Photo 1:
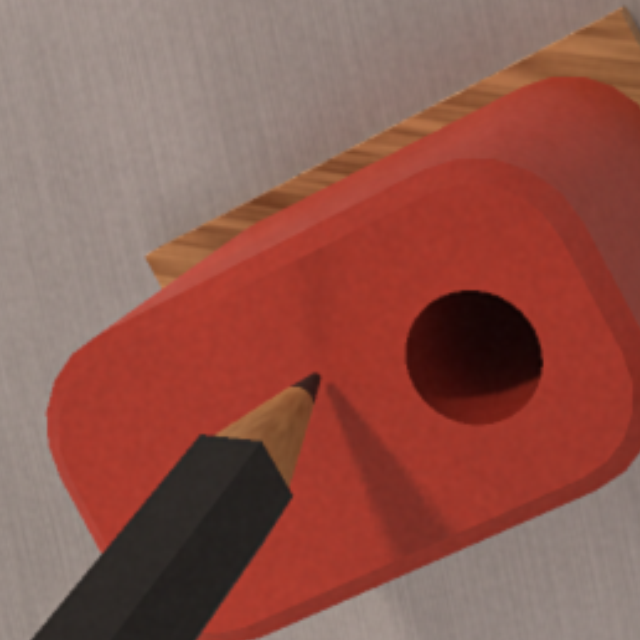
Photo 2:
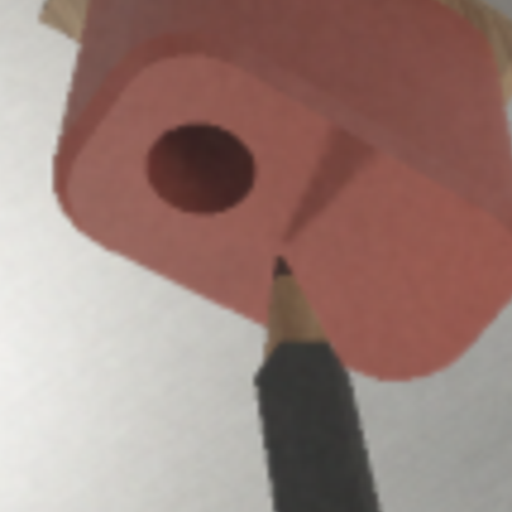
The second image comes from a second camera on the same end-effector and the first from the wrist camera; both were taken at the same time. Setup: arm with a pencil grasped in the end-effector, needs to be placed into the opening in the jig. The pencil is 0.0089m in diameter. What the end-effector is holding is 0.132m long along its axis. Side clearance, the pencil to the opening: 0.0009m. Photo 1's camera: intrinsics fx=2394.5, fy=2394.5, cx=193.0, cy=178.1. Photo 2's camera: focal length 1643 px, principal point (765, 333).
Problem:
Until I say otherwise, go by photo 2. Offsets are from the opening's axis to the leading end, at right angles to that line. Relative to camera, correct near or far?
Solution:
Near

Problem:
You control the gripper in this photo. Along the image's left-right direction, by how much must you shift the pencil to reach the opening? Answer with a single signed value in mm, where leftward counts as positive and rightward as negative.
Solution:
+8.1 mm

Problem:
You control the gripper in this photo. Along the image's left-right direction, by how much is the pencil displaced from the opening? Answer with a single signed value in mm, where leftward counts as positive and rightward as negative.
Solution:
-8.1 mm

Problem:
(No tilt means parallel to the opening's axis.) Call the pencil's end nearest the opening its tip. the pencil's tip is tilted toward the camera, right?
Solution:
no

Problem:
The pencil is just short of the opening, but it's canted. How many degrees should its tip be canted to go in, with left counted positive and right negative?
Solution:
-6°
